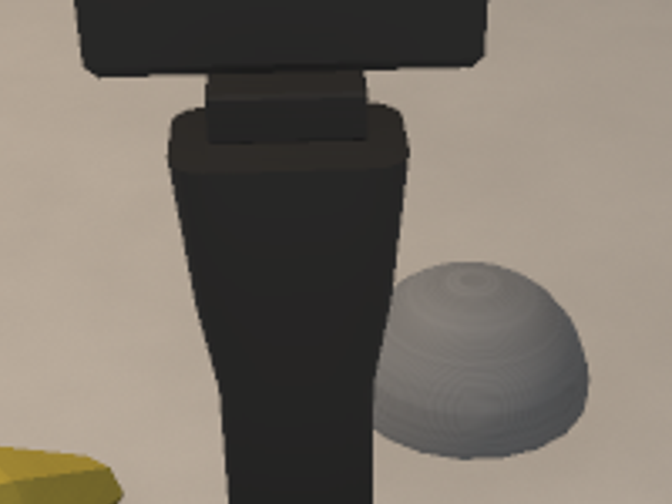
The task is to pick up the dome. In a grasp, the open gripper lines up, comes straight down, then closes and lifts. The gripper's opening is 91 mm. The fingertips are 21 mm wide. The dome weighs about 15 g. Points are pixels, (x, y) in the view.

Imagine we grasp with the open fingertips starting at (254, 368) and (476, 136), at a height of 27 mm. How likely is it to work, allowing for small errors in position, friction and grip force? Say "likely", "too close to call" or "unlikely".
unlikely
